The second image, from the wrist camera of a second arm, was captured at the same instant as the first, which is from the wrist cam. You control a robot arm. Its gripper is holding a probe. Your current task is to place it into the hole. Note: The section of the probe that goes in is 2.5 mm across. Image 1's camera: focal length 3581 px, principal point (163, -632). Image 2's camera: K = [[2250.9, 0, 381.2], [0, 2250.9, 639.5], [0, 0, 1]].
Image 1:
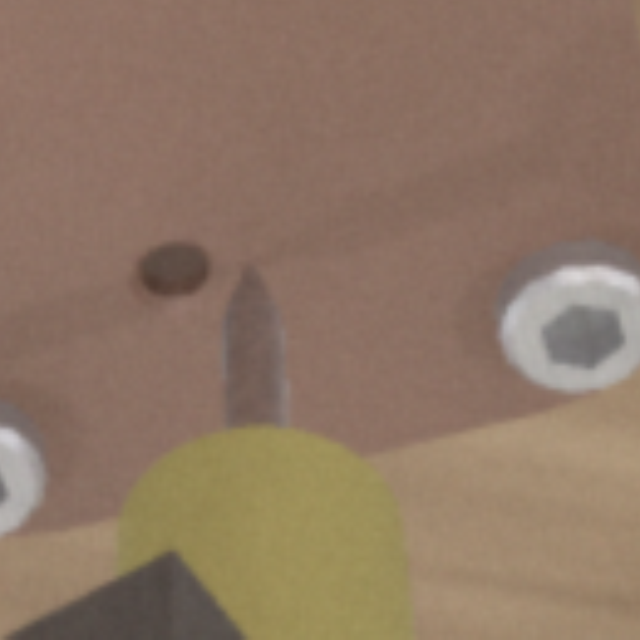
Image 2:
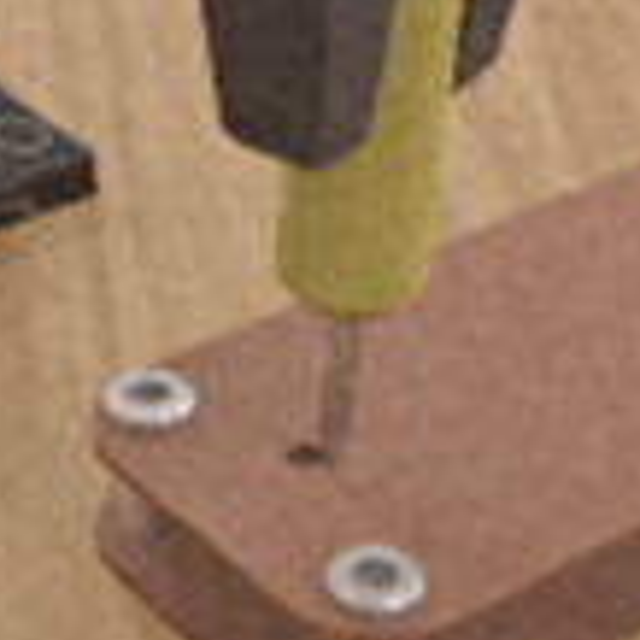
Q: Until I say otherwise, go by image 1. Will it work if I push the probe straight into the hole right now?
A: No. Swing the probe's tail end 3 degrees right and 4 degrees away from the camera, pivoting on its tip. Move the probe 0.3 cm left. Then push it straight in.
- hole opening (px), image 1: (175, 277)
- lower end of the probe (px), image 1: (250, 266)
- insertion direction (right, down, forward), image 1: [-0.05, -0.45, 0.89]
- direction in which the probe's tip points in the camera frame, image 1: [0.00, -0.39, 0.92]
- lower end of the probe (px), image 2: (330, 474)
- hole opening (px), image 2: (306, 454)
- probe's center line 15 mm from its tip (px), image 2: (348, 293)
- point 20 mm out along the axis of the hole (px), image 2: (315, 220)
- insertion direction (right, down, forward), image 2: [-0.05, 0.75, 0.66]
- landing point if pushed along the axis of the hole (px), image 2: (330, 475)
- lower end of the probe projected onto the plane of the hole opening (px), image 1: (250, 264)

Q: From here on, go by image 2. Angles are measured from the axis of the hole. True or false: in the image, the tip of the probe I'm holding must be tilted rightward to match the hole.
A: True

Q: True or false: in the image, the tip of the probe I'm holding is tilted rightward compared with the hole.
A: False
